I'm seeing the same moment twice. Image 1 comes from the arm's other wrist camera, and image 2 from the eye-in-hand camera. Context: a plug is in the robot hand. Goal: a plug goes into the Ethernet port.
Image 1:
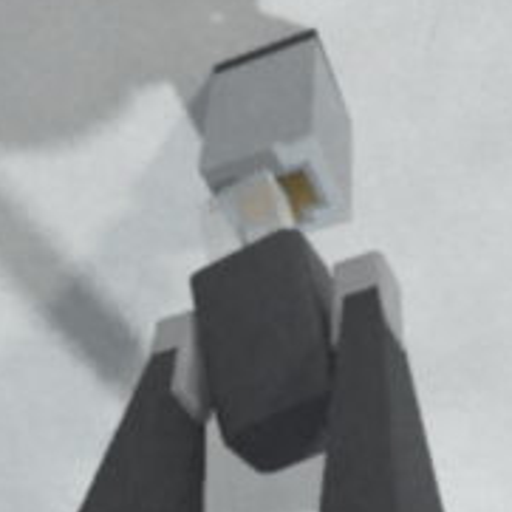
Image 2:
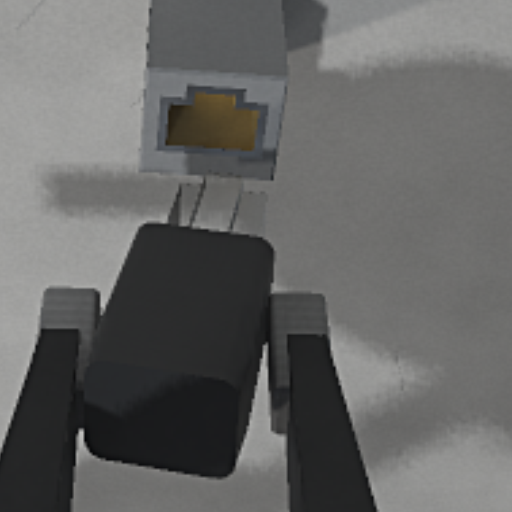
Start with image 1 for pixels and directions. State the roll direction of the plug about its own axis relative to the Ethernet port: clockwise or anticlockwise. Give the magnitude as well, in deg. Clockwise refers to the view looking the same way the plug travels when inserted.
4 deg anticlockwise
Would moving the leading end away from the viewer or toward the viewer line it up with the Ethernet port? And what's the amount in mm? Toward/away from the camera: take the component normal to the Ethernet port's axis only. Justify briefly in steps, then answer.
Image 1: leading end at (240, 198), Ethernet port at (276, 196)
Image 2: leading end at (223, 208), Ethernet port at (211, 127)
Let g be the gap along the axis, d the offset away from image 1's camera, and s the offset to the right in image 1
s ≈ -5.3 mm
In image 1 it looks 0.6 mm out along the axis: 0.63 g + 0.78 d + 0.02 s = 0.6
In image 2 it looks 10.7 mm out along the axis: 0.63 g - 0.65 d - 0.43 s = 10.7
Solving: g = 7.8 mm, d = -5.4 mm
So: 5.4 mm away
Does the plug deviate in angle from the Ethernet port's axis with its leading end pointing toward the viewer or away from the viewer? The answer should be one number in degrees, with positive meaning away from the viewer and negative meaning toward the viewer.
-4
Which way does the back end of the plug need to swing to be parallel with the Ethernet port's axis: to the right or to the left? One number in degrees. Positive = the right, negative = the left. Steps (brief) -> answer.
Leading end at (240, 198)
30 mm back along its center line: (280, 361)
If it were straight, that would be at (222, 352)
The difference has a component of 59.2 px to the right
At about 7.94 px/mm, that's 59.2 / 7.94 = 7.5 mm
Its back end leans asin(7.5 / 30) = 14° that way, so its leading end points to the left
So: -14
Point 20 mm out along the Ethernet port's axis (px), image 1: (269, 286)
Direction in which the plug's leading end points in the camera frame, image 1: [-0.16, -0.80, 0.57]
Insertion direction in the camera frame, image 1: [0.08, -0.76, 0.64]
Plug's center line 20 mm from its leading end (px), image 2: (196, 298)
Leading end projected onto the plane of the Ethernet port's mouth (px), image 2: (222, 169)
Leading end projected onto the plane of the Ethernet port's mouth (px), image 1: (244, 165)
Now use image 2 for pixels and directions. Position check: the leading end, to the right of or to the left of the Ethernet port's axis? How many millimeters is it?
1.4 mm right
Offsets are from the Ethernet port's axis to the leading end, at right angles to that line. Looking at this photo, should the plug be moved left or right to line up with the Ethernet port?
It should be moved left.
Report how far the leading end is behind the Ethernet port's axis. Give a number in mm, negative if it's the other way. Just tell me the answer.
7.5
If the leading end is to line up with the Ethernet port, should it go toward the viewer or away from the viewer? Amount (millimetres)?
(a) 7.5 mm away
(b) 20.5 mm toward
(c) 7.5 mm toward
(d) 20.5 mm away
c
